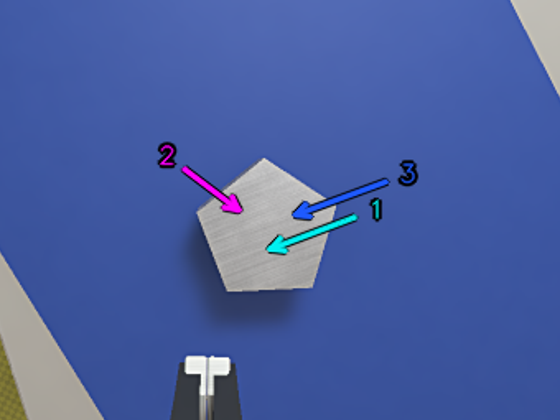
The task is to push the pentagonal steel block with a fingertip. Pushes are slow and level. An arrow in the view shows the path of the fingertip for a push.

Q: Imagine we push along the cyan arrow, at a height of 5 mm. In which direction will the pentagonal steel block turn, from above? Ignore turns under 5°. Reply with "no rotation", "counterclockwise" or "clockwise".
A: clockwise
